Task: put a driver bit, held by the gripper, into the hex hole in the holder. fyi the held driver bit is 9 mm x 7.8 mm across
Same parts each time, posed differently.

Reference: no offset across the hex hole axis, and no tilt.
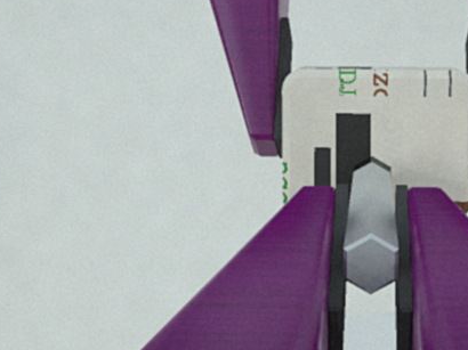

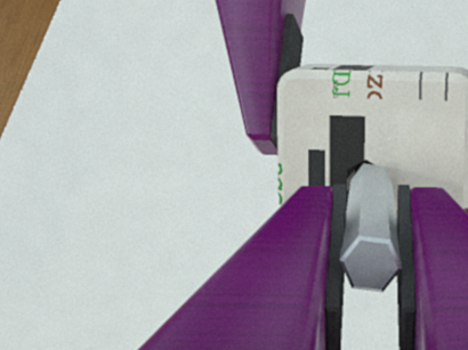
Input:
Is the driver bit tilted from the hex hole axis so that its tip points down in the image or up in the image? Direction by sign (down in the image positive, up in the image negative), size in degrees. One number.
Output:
2.7
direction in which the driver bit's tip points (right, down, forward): [0.02, -0.13, 0.99]
